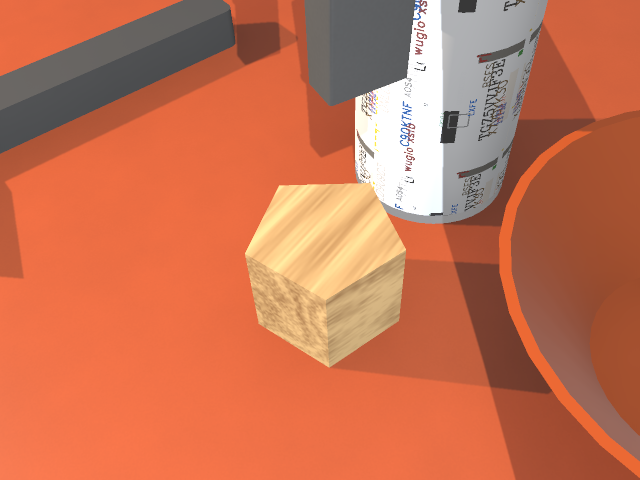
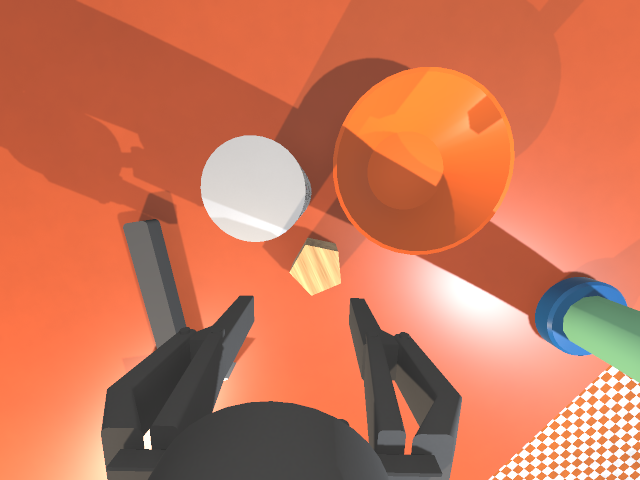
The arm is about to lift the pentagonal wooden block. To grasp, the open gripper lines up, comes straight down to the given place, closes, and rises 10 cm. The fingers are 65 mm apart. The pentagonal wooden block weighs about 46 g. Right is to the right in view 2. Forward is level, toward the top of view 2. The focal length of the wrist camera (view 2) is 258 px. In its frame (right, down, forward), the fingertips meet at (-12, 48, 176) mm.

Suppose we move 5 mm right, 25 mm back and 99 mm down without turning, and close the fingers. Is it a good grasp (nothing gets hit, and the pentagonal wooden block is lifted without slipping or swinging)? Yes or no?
No
